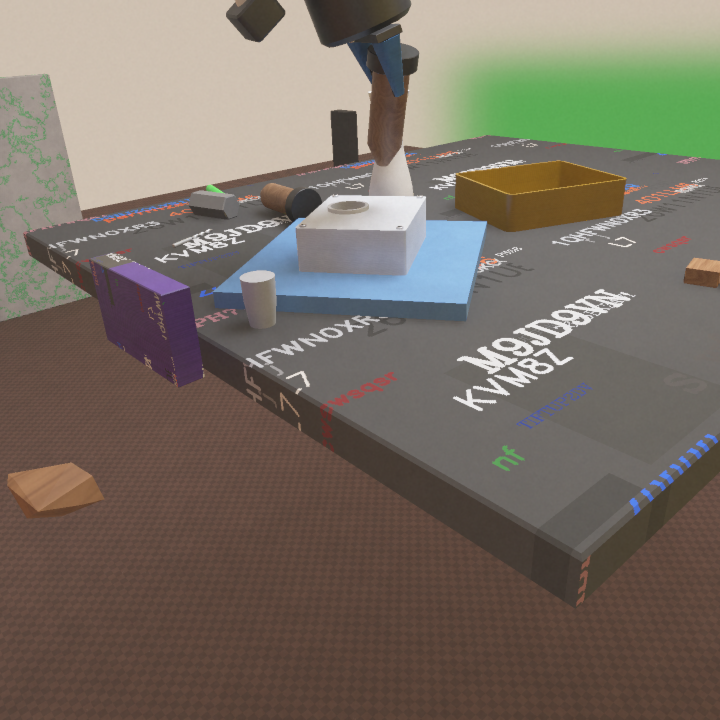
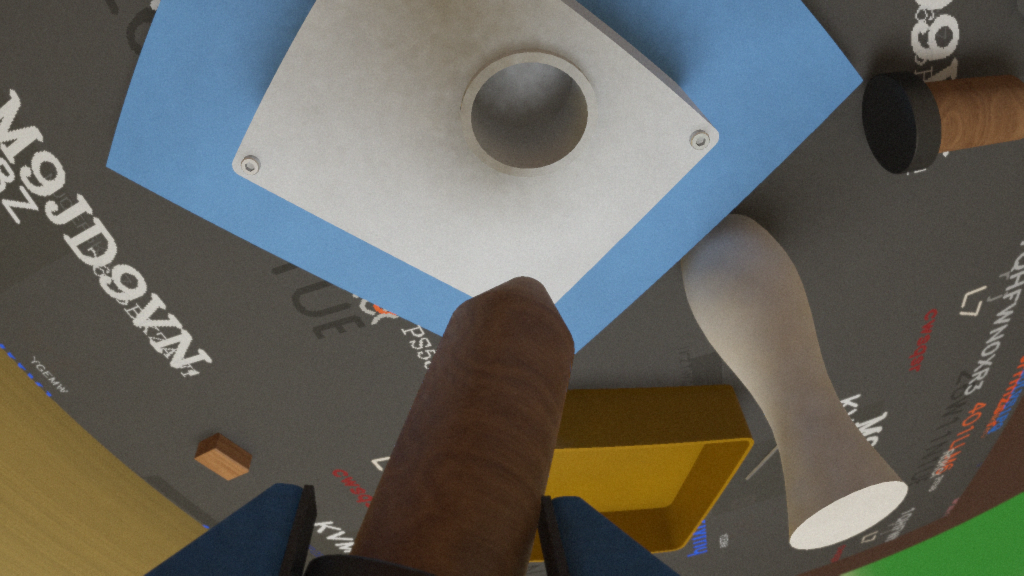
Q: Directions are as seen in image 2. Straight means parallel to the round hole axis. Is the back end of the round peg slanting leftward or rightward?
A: It slants leftward.
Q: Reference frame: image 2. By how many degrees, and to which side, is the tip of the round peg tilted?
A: 16° to the right
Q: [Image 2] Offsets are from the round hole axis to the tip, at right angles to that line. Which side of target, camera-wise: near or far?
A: Far.
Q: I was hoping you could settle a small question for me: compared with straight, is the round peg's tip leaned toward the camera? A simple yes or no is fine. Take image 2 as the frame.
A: No
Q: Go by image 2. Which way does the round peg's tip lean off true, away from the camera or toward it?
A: Away
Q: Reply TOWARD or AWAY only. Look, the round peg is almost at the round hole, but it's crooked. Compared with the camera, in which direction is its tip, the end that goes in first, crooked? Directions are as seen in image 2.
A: AWAY
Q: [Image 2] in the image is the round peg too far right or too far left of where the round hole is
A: too far left
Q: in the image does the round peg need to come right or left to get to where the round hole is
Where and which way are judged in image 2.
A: right
